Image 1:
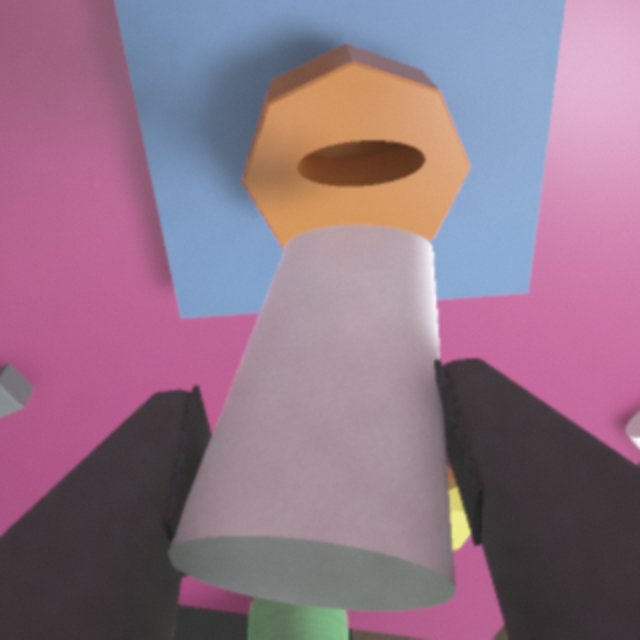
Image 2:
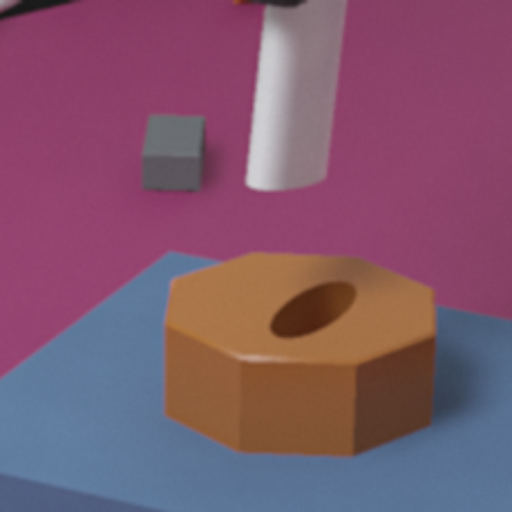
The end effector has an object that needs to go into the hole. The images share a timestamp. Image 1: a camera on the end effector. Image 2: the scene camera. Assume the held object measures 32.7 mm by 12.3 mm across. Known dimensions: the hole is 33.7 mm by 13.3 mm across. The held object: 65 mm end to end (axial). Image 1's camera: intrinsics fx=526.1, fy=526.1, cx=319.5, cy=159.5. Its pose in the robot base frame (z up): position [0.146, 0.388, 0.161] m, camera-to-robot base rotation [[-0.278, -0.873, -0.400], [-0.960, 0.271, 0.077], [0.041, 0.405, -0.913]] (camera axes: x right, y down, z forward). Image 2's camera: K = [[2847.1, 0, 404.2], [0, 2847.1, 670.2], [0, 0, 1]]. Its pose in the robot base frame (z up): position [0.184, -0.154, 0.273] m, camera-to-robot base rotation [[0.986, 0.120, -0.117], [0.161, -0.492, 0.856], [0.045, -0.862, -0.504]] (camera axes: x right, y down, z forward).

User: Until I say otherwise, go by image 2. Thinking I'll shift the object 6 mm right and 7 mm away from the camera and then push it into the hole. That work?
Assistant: No. That move goes the wrong way. Swing the object's tail end 4.9° left and 10.1° toward the camera, pivoting on its tip. Turn it 2.5° clockwise, as seen from its tail end. Shift the object 6 mm right and 7 mm toward the camera. Then guide it straight in.
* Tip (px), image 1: [357, 248]
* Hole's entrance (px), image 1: [361, 163]
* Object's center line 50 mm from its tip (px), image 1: [323, 452]
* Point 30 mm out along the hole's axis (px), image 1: [377, 223]
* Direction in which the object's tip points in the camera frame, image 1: [0.15, -0.40, 0.90]
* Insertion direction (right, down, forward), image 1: [-0.04, -0.41, 0.91]
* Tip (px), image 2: [287, 178]
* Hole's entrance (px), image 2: [313, 309]
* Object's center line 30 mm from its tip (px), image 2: [303, 31]
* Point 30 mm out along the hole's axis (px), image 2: [318, 172]
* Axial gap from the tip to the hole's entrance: 26 mm
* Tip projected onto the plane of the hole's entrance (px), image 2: [284, 294]
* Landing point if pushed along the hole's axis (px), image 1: [346, 194]
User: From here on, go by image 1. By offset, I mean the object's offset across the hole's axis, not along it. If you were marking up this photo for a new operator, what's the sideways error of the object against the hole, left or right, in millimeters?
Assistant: Left, 6 mm
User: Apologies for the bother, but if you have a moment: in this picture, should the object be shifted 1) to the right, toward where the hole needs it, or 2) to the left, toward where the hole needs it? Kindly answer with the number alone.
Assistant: 1
